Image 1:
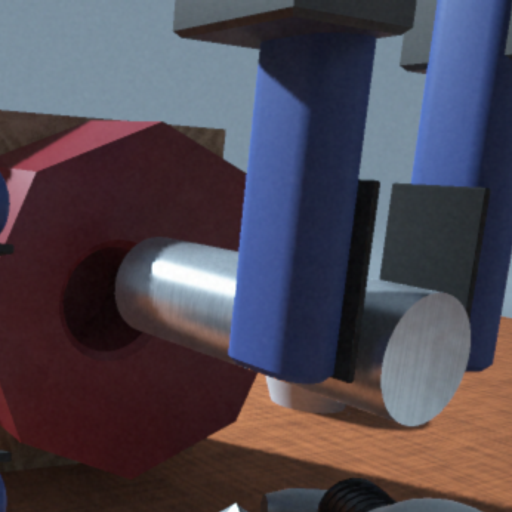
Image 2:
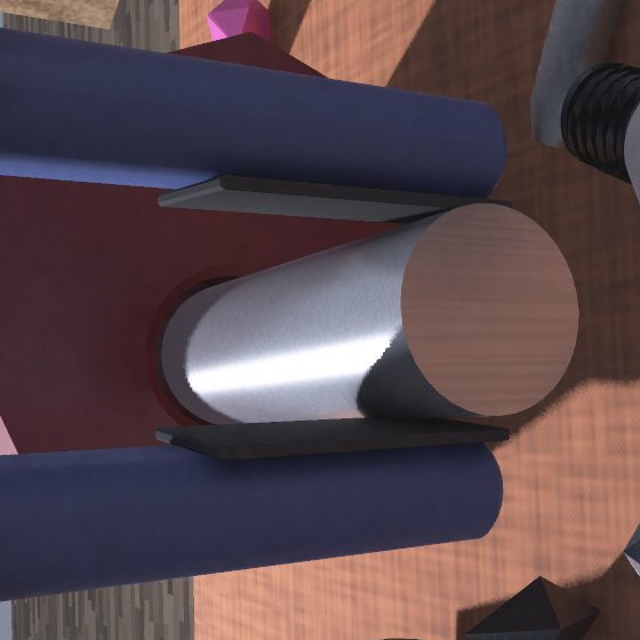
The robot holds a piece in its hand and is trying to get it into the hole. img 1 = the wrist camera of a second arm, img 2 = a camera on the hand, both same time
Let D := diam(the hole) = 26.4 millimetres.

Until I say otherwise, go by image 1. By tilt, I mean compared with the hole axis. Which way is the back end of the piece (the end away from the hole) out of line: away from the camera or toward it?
Away from the camera
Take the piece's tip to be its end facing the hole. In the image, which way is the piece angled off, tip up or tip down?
Tip down
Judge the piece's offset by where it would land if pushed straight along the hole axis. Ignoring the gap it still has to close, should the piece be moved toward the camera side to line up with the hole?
No
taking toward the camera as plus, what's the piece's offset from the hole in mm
+2 mm
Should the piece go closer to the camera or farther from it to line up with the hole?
Farther
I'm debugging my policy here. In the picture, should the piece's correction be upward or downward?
Downward
